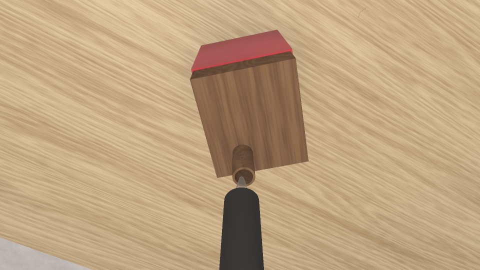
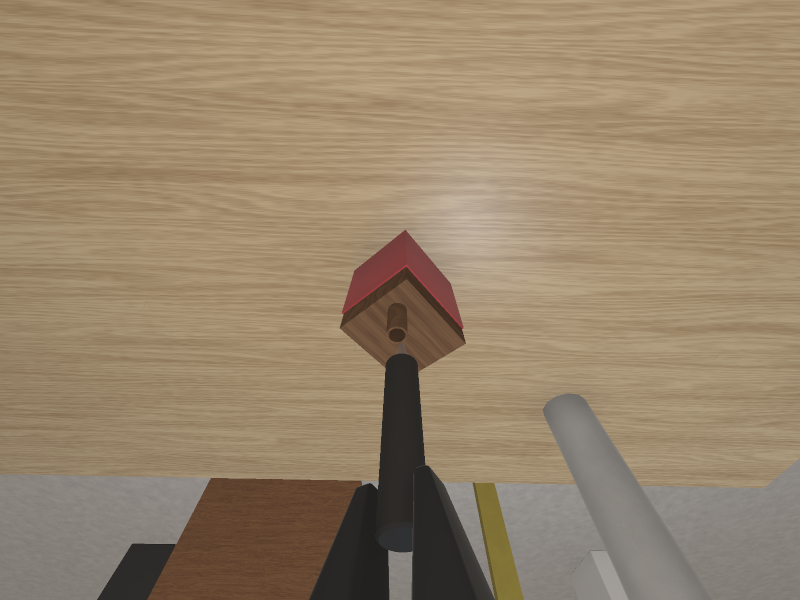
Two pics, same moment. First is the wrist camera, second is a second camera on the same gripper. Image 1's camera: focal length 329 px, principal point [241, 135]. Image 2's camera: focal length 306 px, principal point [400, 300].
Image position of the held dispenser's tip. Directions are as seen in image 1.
[241, 177]
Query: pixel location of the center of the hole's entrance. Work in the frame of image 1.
[243, 177]
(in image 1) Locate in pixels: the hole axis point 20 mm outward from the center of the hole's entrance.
[245, 199]
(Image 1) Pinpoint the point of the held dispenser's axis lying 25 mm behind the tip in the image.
[241, 209]
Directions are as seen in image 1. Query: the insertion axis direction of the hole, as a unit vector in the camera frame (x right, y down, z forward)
[-0.02, -0.45, 0.89]
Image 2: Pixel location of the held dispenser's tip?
[401, 343]
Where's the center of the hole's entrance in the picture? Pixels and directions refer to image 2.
[396, 335]
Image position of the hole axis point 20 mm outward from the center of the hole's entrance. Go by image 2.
[396, 358]
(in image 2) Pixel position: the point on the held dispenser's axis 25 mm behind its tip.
[401, 374]
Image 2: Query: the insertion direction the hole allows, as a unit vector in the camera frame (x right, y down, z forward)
[0.00, -0.52, 0.86]
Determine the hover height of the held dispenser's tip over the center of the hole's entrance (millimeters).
5.3
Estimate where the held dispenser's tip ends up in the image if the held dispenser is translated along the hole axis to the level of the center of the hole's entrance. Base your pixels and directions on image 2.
[401, 338]
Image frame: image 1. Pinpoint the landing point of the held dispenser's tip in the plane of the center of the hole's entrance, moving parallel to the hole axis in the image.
[241, 172]
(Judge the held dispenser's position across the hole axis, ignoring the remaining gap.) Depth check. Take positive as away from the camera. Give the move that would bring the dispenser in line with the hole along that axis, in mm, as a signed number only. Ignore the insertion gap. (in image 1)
+3.2
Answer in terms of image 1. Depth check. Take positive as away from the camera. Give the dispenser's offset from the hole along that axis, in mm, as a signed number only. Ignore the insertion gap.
-3.2
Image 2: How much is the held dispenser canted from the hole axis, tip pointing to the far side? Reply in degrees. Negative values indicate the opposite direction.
3
